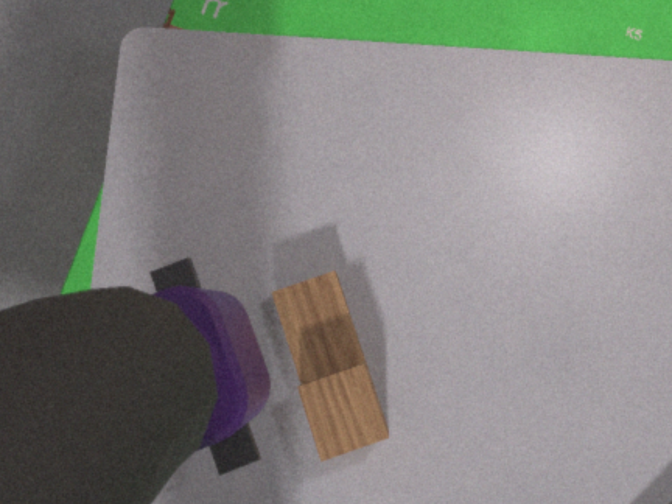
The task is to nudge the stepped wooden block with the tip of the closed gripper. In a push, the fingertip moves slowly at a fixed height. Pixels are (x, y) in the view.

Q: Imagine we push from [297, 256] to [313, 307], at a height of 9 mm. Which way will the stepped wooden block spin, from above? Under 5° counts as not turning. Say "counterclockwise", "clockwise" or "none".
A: none
